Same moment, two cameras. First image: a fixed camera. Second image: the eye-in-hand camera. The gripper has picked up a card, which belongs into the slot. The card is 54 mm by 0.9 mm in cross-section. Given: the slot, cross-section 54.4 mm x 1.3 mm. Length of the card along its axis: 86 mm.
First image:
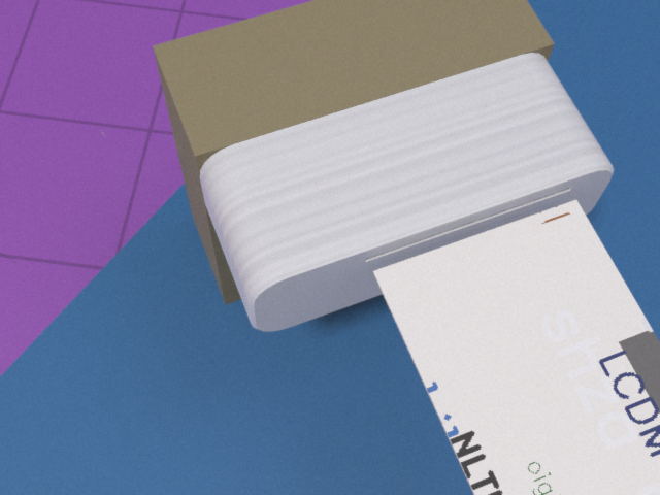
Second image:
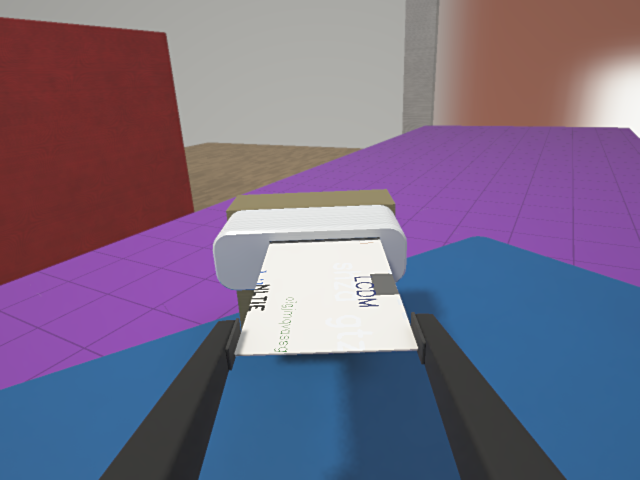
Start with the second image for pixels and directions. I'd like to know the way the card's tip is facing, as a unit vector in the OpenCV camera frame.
[0.01, -0.37, 0.93]
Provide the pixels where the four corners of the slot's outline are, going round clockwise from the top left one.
(271, 241), (377, 237), (377, 239), (271, 243)
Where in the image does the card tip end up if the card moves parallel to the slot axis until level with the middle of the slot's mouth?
(324, 240)
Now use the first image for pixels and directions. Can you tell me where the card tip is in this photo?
(476, 234)
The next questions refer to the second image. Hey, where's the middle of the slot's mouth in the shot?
(324, 240)
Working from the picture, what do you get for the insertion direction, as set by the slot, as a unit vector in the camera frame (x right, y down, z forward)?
[0.01, -0.36, 0.93]
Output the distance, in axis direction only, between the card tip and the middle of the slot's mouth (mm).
3.2 mm
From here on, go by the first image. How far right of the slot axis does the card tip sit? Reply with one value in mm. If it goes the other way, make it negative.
-0.1
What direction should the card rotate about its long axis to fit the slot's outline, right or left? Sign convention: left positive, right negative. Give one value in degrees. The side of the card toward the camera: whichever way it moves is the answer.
0
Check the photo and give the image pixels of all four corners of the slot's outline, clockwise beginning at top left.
(370, 257), (567, 188), (566, 191), (370, 259)
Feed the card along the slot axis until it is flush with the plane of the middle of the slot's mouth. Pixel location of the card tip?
(471, 223)
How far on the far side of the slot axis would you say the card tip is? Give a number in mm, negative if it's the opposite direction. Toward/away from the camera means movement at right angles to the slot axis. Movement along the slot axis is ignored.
0.1
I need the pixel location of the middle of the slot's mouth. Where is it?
(471, 223)
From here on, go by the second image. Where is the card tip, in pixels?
(324, 243)
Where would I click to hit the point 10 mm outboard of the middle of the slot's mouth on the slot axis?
(324, 248)
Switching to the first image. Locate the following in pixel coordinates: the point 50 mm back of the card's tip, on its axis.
(576, 427)
